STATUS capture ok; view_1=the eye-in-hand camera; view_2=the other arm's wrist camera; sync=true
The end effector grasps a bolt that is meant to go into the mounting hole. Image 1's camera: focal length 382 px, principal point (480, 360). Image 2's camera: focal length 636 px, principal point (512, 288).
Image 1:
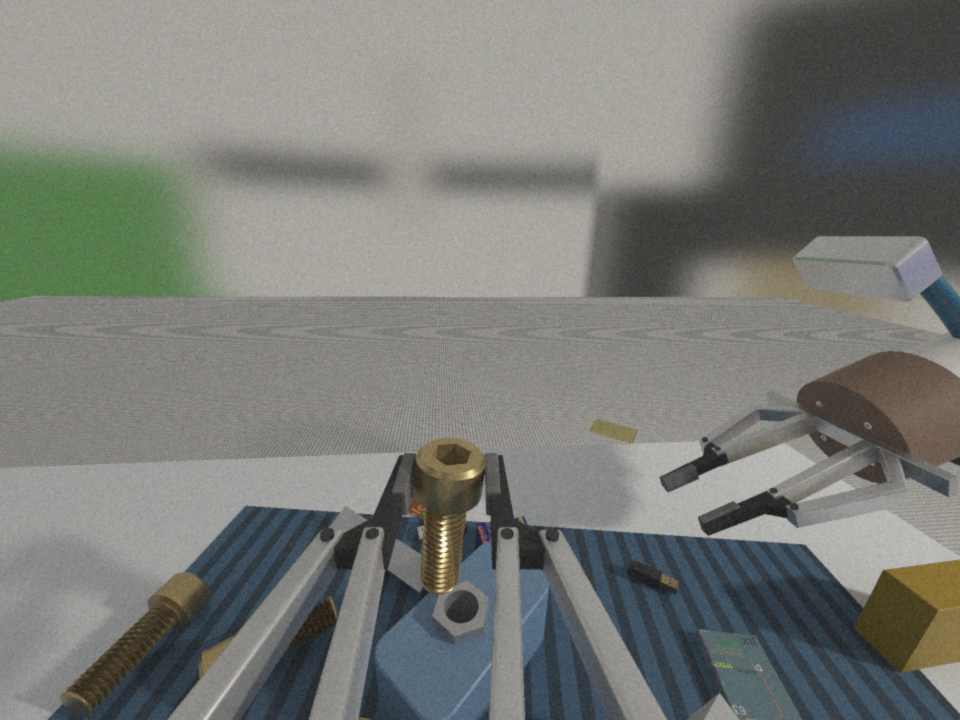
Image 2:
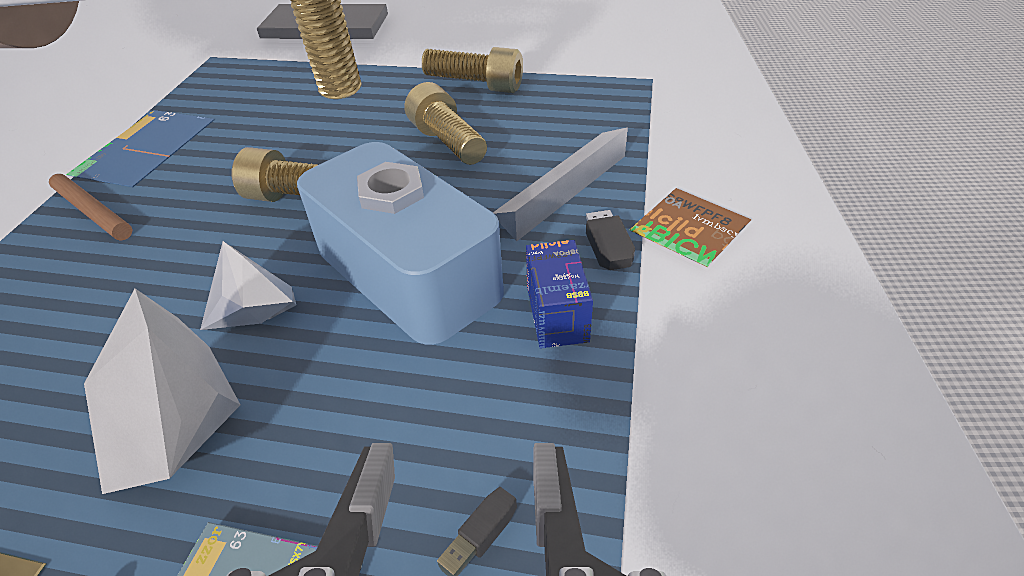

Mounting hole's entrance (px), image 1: (461, 606)
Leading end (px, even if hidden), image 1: (439, 577)
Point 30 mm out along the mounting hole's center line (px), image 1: (461, 567)
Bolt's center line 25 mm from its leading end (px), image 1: (443, 539)
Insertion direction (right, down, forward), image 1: [-0.02, 0.94, 0.34]
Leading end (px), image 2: (340, 87)
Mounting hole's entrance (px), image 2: (388, 180)
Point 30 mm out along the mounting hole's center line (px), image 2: (377, 125)
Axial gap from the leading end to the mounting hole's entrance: 42.6 mm
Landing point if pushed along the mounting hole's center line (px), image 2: (360, 167)
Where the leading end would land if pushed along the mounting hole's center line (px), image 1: (440, 636)
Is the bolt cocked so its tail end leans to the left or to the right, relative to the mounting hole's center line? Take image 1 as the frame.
Right
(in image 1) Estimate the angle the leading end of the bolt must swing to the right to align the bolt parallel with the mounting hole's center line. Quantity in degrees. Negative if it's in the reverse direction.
5
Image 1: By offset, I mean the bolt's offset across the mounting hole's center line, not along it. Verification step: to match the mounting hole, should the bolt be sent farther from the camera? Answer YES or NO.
YES
